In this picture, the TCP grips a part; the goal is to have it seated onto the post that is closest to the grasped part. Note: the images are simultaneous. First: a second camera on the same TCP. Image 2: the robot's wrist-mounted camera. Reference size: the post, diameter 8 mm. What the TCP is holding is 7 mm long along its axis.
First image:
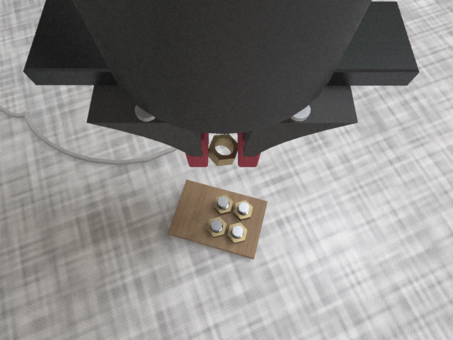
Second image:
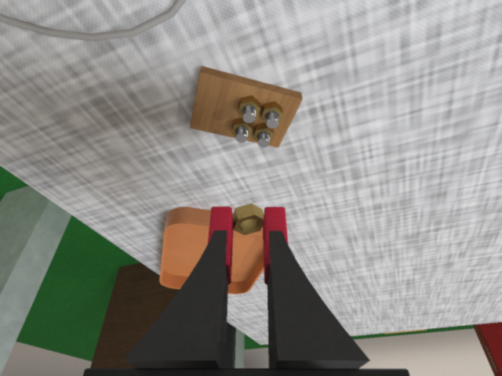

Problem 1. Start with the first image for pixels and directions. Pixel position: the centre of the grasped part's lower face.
(221,153)

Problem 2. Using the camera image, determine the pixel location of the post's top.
(223,201)

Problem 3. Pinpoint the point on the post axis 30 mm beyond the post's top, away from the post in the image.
(223,188)

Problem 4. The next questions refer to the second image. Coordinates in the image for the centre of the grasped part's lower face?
(246,213)

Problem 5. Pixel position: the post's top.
(248,118)

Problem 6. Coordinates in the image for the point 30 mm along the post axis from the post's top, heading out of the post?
(248,152)

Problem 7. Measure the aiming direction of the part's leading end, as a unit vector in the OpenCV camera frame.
[-0.20, -0.72, 0.67]

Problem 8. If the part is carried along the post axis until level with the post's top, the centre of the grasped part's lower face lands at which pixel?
(247,113)

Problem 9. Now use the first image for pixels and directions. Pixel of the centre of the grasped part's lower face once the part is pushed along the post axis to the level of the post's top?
(222,196)

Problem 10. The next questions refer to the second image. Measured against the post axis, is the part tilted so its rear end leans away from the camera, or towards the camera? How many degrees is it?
3 deg towards

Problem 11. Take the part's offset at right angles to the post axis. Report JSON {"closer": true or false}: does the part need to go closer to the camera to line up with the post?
{"closer": false}

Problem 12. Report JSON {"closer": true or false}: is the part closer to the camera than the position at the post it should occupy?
{"closer": true}

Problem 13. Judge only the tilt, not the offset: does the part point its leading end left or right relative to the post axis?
left

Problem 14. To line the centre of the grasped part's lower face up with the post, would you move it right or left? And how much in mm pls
1 mm right

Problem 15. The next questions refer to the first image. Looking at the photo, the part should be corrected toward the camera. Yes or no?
Yes

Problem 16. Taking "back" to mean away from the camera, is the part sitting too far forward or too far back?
too far back
